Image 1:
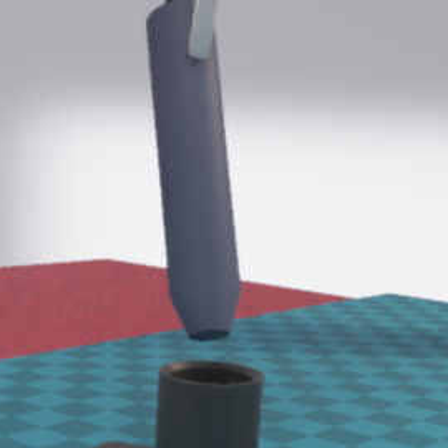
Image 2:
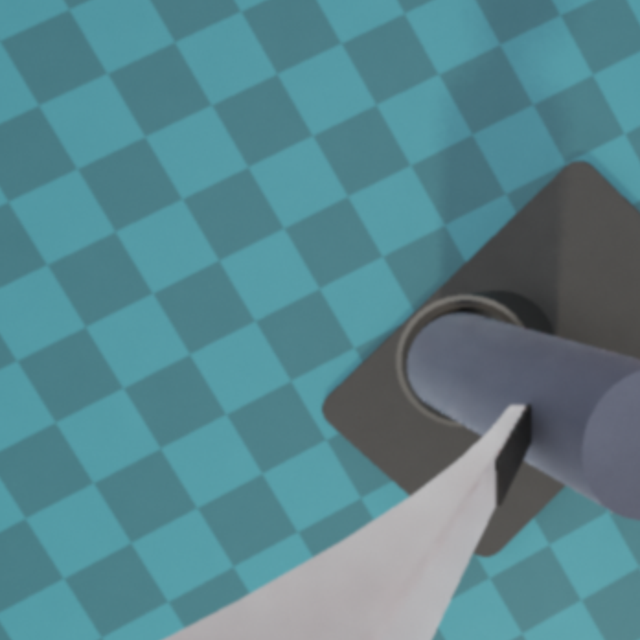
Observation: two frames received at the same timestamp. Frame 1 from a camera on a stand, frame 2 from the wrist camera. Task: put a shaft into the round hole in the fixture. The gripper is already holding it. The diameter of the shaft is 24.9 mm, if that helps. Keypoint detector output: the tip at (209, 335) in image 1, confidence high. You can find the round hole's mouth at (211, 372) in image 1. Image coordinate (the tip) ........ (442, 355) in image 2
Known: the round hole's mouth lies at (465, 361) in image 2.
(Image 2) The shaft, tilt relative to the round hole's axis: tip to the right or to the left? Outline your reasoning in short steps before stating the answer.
Tip at (442, 355)
50 mm back along its center line: (508, 382)
If it were straight, that would be at (385, 377)
The difference has a component of 115.6 px to the right
At about 4.87 px/mm, that's 115.6 / 4.87 = 23.7 mm
Its rear end leans asin(23.7 / 50) = 28° that way, so its tip points to the left
Final answer: left

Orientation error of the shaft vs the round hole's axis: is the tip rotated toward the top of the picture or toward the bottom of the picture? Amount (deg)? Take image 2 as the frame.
up, 3°

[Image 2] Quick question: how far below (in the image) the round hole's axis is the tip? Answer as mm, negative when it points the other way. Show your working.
Tip at (442, 355), round hole at (465, 361)
Gap along the axis ≈ 13.6 mm
Pushed straight in, it lands at (454, 350)
Its miss has a component of 10.7 px toward the top of the picture
Scale that way ≈ 3.61 px/mm
Offset = 10.7 / 3.61 = 3.0 mm
Final answer: -3.0
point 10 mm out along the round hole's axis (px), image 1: (213, 343)
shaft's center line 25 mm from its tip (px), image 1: (202, 265)
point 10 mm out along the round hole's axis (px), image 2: (457, 365)
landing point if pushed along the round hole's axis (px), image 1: (206, 374)

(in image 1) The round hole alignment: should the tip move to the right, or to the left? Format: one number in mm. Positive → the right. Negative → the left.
1.5

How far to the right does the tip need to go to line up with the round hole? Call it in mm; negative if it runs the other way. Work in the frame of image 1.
1.5
